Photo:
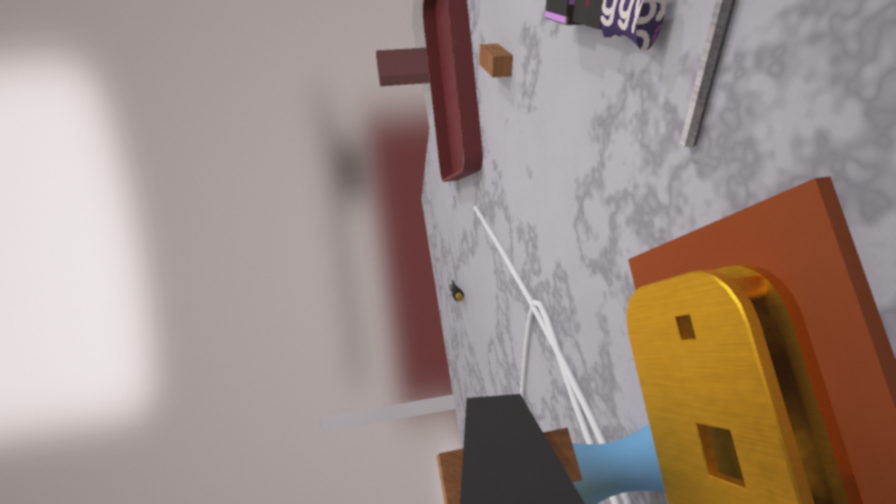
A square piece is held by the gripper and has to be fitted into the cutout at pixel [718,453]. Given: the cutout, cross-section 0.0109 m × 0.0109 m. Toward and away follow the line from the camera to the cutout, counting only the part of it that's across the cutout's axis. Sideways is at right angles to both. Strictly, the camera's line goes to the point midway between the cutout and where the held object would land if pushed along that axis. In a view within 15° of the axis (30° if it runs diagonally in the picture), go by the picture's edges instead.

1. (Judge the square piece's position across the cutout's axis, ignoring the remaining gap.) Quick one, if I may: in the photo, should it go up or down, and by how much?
Down, 5.8 mm
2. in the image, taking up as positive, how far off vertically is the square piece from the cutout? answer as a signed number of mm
+5.8 mm
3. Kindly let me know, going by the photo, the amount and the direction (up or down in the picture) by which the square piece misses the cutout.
Up, 5.8 mm
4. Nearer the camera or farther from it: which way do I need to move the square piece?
Nearer the camera.
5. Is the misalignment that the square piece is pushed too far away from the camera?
Yes
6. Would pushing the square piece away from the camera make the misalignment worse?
Yes
